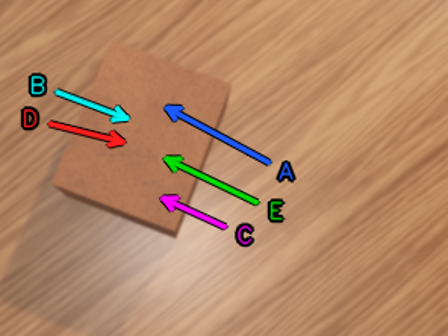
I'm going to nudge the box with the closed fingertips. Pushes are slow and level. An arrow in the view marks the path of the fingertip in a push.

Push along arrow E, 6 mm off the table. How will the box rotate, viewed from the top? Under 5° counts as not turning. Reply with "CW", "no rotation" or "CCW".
no rotation
